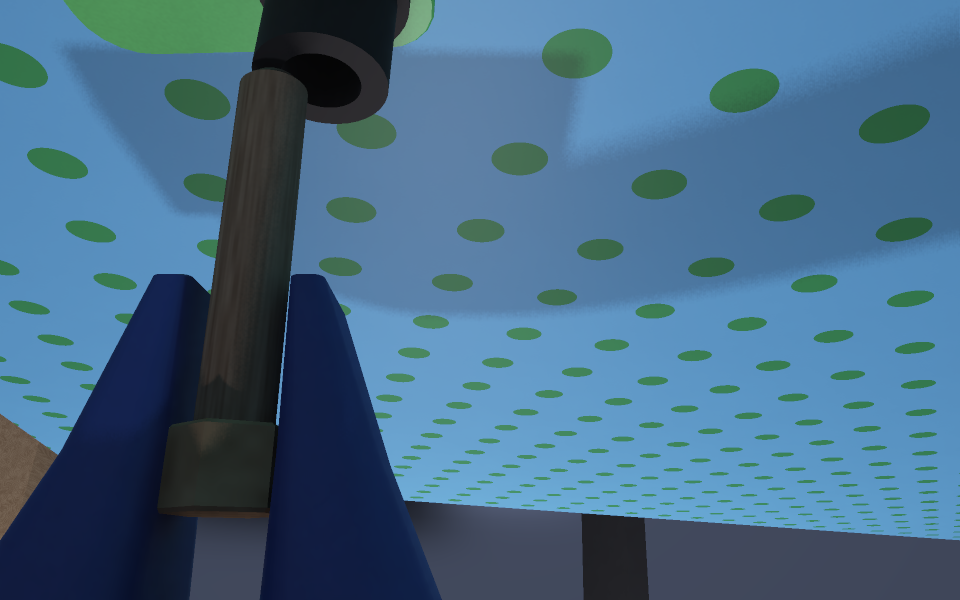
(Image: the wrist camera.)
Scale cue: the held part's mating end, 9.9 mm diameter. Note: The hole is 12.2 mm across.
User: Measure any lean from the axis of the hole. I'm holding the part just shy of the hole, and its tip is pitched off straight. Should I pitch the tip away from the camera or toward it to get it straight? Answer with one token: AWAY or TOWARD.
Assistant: AWAY
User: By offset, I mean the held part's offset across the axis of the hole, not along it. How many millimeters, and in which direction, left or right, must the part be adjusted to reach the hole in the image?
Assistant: 6.6 mm, right
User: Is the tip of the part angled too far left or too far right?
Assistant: Too far left
